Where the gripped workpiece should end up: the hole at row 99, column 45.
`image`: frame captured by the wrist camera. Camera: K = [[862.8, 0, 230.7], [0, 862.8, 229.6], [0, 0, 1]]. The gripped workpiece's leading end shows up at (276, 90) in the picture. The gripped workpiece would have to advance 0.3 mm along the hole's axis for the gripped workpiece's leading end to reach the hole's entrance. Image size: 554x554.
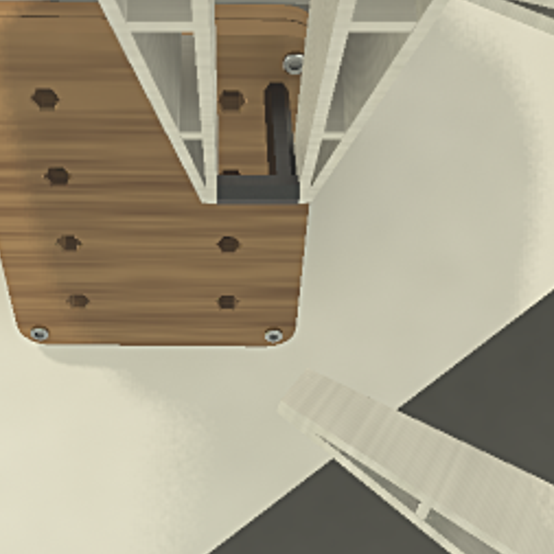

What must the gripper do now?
Tilt the gripped workpiece's tail end 4° farther from the camera, pivoting on its tip. Move the gripped workpiece 43.6 mm left and 8.3 mm farther from the camera. Then slide it straight in.
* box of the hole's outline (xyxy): [31, 89, 58, 109]
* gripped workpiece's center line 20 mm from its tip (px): (280, 150)
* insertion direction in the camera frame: [0.00, -0.69, 0.72]
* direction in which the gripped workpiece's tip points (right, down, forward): [0.00, -0.64, 0.76]
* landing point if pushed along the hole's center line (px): (276, 89)
